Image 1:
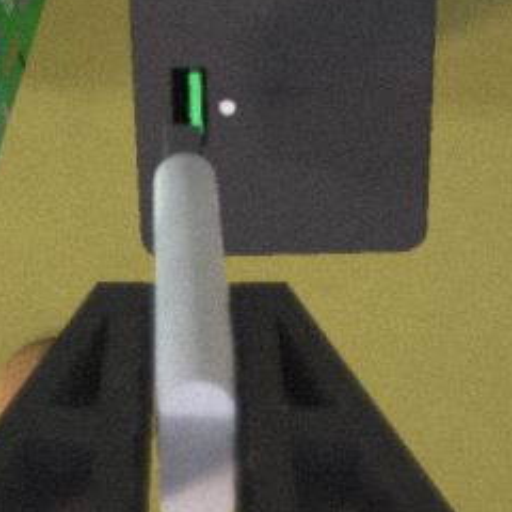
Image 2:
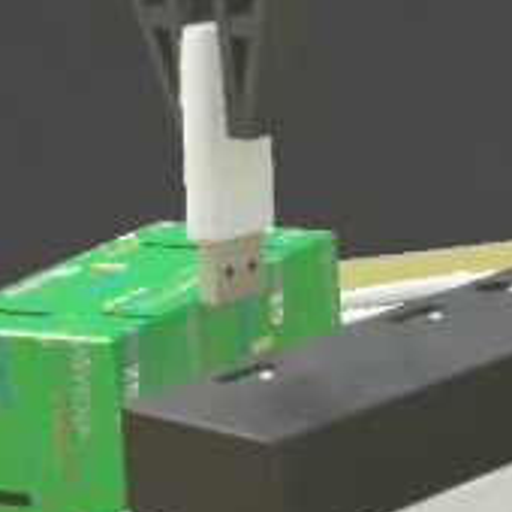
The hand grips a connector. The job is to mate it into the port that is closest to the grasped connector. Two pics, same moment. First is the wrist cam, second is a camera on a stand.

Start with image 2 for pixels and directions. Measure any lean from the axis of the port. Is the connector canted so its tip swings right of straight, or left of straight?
Left
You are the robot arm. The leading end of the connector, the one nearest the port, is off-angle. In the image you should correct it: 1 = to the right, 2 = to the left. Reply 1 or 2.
1
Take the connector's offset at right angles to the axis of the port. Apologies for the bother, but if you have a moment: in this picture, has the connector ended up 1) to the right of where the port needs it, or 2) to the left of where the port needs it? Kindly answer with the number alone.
2
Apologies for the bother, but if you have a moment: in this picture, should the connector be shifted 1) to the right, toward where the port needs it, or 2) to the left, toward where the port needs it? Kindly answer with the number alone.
1
